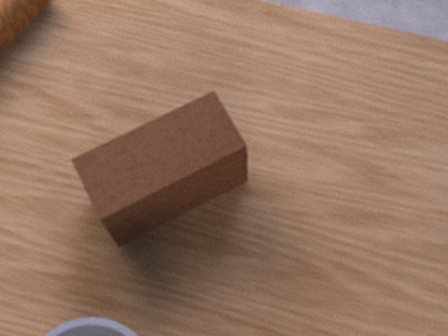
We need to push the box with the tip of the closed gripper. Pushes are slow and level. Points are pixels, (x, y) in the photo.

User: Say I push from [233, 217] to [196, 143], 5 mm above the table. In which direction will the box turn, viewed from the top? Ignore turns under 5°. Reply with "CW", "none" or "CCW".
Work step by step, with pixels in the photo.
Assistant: In the photo, it goes mostly up.
The center of mass is at [165, 171]. Projected to the push's height, it's at [169, 184].
The push's line passes right of the center of mass.
Pushing up, right of the center of mass, turns it counterclockwise.
Answer: CCW
